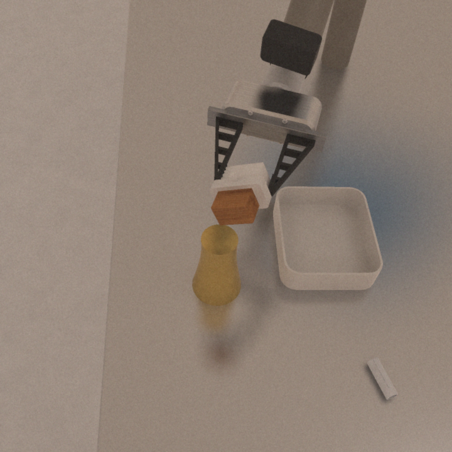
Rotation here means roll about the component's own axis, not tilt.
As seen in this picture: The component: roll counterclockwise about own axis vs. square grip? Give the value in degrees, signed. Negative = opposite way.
+26
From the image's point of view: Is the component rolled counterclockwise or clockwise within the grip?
Counterclockwise
